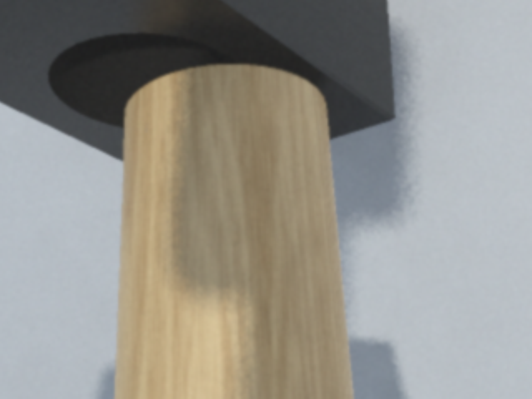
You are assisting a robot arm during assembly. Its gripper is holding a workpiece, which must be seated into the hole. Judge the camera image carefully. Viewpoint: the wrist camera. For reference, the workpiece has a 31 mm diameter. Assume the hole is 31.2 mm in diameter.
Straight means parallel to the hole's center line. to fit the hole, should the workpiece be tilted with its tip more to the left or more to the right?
right

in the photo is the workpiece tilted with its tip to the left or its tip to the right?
left

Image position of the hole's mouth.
[150, 86]

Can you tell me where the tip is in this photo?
[226, 115]

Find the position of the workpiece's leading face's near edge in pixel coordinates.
[233, 64]

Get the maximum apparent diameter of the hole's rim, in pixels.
204

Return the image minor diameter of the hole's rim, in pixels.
97

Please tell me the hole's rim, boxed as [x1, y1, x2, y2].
[48, 32, 251, 131]

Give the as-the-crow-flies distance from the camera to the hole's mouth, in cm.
15.0 cm

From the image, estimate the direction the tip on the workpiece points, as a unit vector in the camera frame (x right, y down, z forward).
[-0.07, -0.82, 0.56]

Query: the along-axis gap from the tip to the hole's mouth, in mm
4

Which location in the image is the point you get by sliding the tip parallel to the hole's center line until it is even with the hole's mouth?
[227, 93]

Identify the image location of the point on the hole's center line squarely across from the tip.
[148, 108]
